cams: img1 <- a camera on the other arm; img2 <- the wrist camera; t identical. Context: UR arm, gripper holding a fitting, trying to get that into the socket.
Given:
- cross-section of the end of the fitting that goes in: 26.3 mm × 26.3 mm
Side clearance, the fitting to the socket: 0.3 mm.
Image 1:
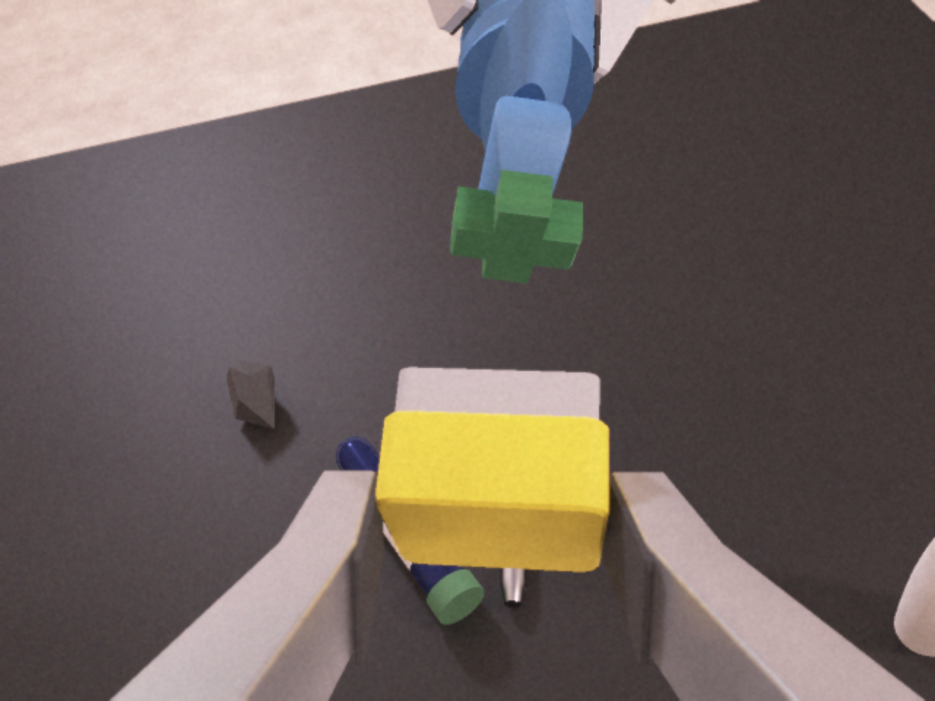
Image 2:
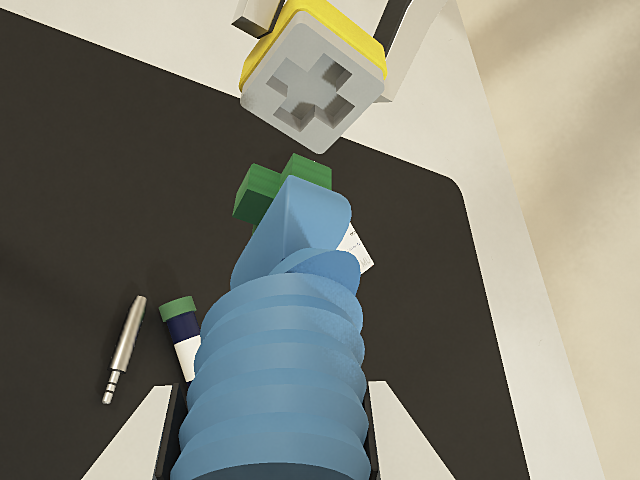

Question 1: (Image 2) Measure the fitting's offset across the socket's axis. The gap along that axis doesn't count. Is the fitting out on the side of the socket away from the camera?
Yes
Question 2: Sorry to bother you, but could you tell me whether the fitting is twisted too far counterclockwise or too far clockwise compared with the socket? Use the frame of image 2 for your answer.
Counterclockwise
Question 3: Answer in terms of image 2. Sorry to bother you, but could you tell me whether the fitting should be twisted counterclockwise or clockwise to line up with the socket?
Clockwise
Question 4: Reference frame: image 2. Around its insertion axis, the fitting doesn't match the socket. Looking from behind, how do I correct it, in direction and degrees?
Clockwise by 10.9°
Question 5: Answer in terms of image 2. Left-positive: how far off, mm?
3.9 mm
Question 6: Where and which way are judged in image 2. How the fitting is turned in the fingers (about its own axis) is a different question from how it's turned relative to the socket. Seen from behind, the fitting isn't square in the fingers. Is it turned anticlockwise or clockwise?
clockwise
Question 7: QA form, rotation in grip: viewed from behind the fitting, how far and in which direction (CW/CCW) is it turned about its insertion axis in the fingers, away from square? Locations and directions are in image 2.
25.6° CW
